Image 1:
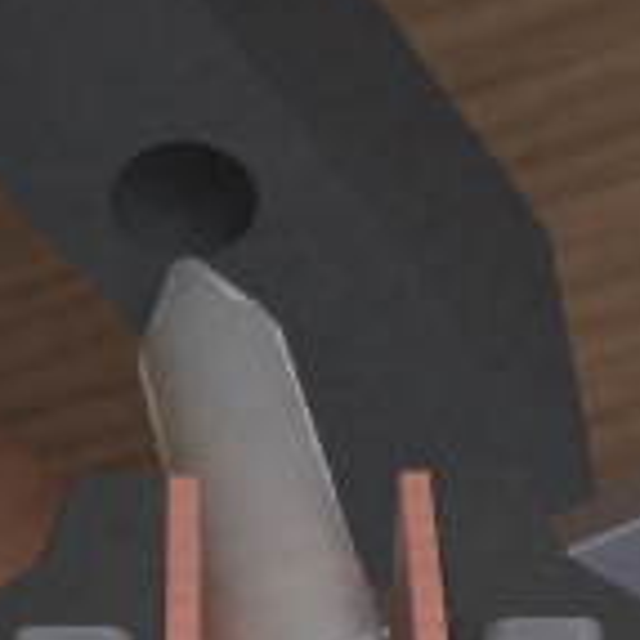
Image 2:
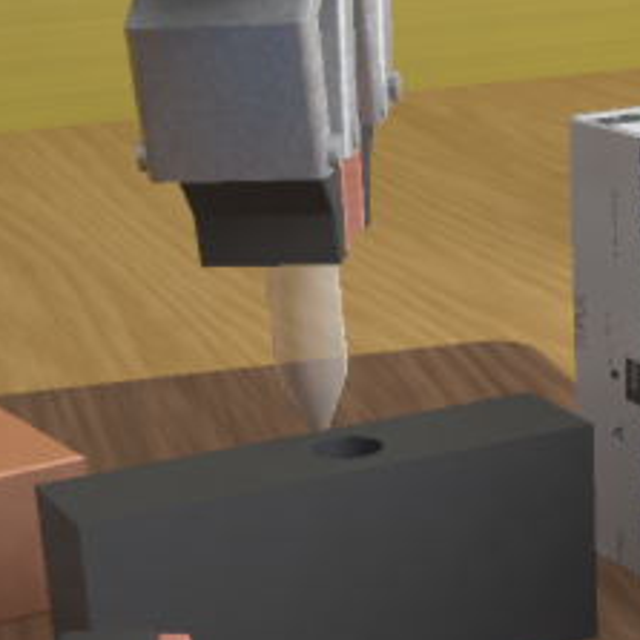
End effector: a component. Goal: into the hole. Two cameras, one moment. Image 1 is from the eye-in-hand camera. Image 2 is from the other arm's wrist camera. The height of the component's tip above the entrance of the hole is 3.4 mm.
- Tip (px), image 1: (186, 272)
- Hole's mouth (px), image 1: (184, 201)
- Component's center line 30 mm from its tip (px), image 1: (267, 542)
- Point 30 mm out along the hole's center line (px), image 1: (181, 469)
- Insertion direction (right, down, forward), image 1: [-0.02, -0.71, 0.70]
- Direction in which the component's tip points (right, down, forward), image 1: [-0.21, -0.70, 0.69]
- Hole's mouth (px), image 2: (347, 447)
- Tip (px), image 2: (319, 427)
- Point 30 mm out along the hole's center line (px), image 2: (335, 264)
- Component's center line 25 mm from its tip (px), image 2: (302, 285)
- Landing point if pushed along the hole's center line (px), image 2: (320, 448)
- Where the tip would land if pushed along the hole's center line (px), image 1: (186, 245)
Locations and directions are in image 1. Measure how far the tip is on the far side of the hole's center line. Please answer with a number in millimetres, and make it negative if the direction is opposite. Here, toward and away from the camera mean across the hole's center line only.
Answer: 4.4
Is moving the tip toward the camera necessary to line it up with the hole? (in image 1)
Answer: Yes
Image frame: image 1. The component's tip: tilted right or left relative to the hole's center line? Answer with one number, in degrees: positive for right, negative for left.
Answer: -11.1
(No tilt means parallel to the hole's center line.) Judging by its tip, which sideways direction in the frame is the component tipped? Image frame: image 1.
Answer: Left
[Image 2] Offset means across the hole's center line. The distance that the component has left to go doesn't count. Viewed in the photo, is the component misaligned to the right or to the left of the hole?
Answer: Left
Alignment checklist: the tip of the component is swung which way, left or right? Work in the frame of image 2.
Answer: right
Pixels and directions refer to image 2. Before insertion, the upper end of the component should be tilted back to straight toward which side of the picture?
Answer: Right
